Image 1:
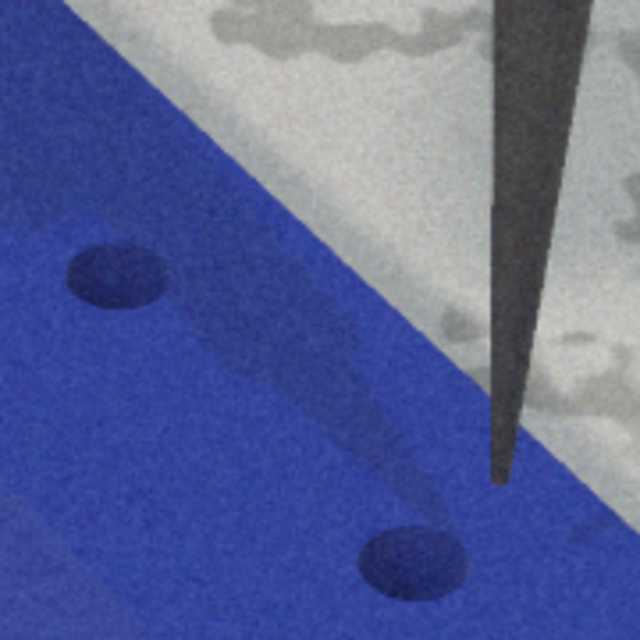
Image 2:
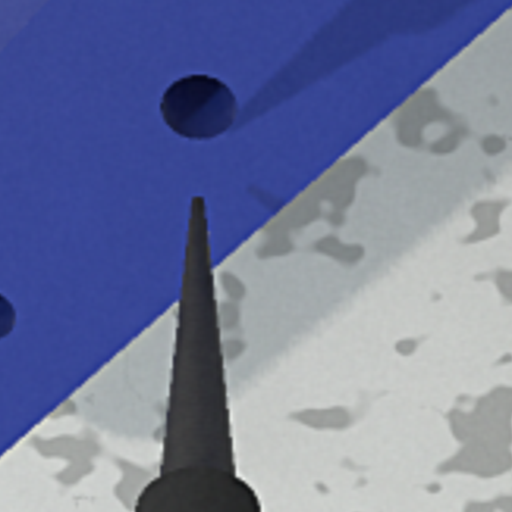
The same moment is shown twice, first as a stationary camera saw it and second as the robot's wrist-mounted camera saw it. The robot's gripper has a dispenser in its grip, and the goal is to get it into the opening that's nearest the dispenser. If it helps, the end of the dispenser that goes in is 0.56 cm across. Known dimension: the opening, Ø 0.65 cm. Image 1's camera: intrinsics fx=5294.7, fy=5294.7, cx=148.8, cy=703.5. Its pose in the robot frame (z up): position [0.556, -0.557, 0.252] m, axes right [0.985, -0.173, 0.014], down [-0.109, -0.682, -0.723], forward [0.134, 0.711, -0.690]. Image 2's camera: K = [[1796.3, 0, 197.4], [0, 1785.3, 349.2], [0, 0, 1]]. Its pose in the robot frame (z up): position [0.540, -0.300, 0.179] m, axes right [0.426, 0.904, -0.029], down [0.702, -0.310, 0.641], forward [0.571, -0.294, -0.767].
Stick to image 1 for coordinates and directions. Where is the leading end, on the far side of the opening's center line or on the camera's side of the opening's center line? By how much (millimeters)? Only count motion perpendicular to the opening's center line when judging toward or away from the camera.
camera's side, 0.7 mm

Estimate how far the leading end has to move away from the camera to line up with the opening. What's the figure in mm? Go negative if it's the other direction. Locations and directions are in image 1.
0.7

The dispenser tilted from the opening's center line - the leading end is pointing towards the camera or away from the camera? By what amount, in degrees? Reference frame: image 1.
towards, 2°

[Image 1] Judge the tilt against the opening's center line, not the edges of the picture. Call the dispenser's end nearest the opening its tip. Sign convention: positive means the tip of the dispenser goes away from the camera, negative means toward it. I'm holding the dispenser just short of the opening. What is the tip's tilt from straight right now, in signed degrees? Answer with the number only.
-2

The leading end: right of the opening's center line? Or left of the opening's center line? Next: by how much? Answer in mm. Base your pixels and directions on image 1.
right, 4.5 mm

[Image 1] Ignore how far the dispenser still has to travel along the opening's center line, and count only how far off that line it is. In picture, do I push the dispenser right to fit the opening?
No
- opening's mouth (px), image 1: (413, 563)
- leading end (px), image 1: (499, 479)
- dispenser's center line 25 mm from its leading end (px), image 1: (532, 116)
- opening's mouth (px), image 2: (198, 107)
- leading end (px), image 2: (197, 201)
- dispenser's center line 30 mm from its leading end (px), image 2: (197, 446)
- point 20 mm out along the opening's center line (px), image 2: (191, 247)
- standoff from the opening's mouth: 7.4 mm
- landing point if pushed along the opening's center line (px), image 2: (200, 152)
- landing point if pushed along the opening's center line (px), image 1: (492, 576)

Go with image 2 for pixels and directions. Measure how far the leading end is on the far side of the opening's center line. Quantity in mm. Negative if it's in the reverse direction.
4.5

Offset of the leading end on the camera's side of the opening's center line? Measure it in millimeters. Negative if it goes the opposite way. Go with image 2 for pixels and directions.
-4.5
